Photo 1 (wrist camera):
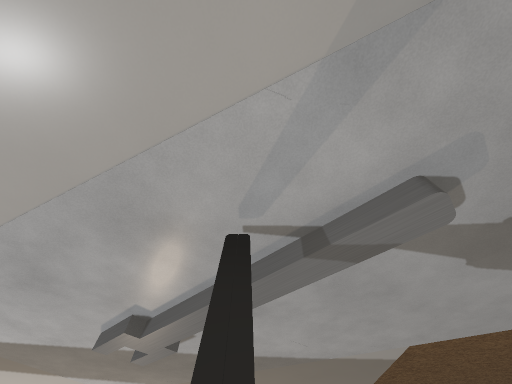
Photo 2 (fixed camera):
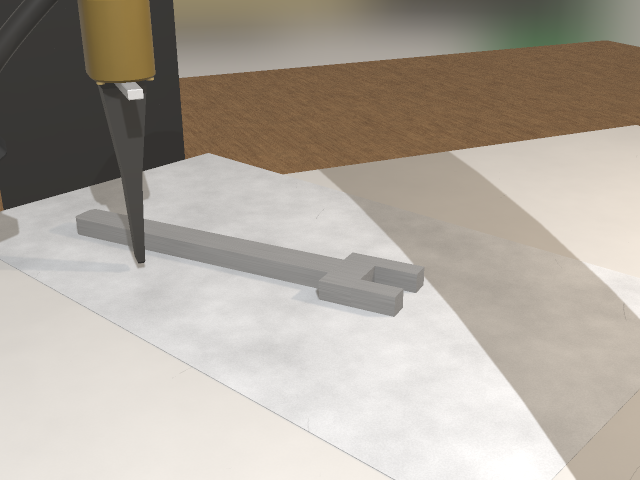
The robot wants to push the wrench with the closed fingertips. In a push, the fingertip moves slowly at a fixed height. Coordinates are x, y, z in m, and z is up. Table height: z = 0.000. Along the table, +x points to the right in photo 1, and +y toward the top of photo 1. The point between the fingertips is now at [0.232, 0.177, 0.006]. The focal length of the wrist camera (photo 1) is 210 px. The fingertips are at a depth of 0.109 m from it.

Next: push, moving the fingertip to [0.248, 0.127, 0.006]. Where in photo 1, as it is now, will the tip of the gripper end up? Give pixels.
[267, 289]

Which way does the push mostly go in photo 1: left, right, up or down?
down

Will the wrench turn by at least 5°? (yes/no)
yes

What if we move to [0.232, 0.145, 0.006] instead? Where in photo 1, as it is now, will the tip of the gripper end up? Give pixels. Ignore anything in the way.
[241, 273]

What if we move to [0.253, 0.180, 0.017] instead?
[282, 249]
